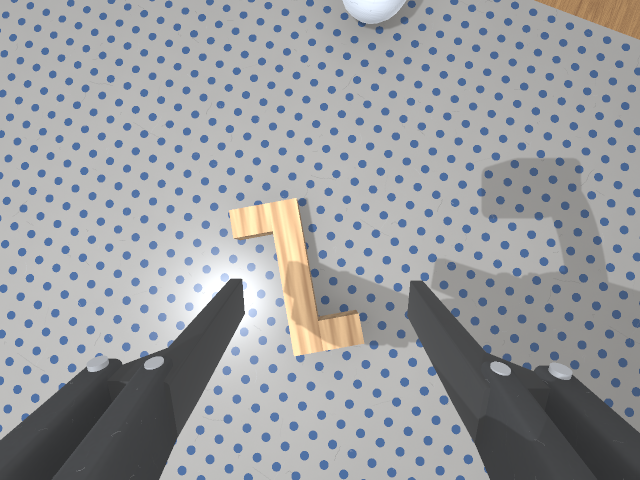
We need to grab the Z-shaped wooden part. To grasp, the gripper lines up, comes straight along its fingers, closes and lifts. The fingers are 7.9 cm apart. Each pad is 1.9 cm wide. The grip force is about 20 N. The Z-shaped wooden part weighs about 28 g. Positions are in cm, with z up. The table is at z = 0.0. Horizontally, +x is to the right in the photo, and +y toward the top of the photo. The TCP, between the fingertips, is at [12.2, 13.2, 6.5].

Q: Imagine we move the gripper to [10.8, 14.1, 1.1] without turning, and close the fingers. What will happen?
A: It's held firmly, and lifts cleanly.

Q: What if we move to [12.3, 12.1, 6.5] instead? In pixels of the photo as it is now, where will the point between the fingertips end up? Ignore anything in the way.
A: [327, 322]

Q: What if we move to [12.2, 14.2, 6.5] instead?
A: [325, 278]

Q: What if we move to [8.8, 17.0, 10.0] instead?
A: [235, 204]

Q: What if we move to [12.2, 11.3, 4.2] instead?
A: [325, 328]

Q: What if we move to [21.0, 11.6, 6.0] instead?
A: [507, 330]

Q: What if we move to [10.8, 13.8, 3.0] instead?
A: [302, 280]

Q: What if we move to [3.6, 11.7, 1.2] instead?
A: [195, 311]
